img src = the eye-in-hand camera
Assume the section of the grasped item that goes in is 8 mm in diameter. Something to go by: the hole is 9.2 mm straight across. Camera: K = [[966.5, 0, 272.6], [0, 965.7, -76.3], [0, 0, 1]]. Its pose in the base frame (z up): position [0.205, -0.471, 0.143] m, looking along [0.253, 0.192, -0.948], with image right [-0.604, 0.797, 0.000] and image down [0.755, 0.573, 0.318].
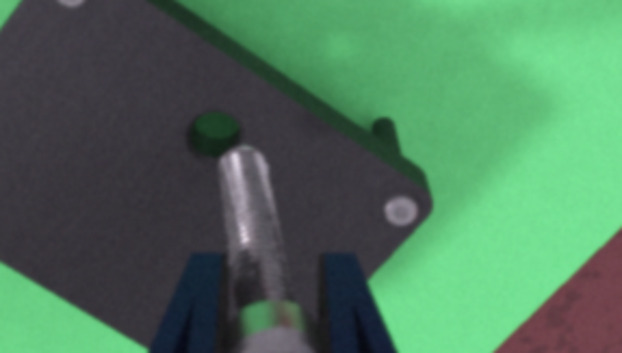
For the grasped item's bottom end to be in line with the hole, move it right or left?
left
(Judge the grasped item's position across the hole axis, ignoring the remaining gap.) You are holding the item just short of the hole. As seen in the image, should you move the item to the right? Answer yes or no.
No
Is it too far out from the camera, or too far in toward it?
Too far in toward the camera, 2.2 mm.
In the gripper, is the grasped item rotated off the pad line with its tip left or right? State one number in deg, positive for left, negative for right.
7
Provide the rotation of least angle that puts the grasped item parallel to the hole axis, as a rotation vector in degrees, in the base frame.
[5, 4, 0]
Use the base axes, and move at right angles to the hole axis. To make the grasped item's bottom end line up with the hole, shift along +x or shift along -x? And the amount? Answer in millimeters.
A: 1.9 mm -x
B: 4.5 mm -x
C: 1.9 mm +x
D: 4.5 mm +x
D
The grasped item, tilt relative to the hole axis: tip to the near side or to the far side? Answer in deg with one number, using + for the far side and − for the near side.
1
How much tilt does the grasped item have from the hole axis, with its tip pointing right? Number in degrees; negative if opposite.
-7
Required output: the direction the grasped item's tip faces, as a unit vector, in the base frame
[0.07, -0.09, -0.99]
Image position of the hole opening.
(215, 138)
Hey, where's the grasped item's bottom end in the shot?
(242, 166)
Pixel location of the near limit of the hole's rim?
(217, 115)
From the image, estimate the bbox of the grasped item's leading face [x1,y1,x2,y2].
[219, 145, 266, 186]
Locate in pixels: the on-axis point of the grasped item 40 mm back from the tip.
(270, 341)
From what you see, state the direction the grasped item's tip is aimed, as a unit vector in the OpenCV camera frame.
[-0.12, -0.31, 0.94]
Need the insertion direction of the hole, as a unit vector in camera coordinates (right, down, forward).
[0.00, -0.32, 0.95]
